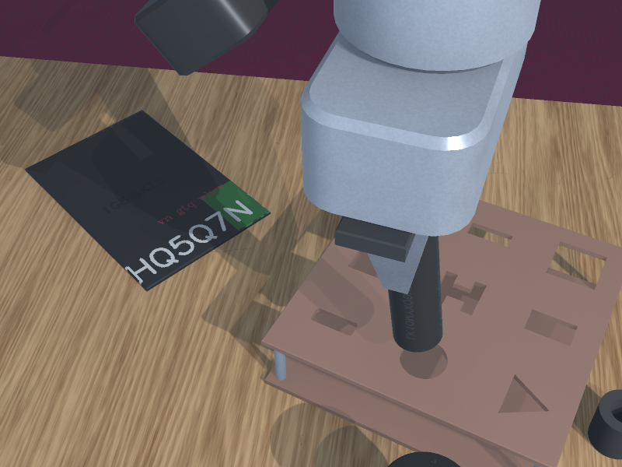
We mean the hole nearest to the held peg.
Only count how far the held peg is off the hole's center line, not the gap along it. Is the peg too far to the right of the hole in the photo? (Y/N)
N
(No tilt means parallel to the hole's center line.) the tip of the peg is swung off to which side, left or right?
right
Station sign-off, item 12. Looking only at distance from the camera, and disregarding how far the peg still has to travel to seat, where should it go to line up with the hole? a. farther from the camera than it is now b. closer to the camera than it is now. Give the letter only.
a
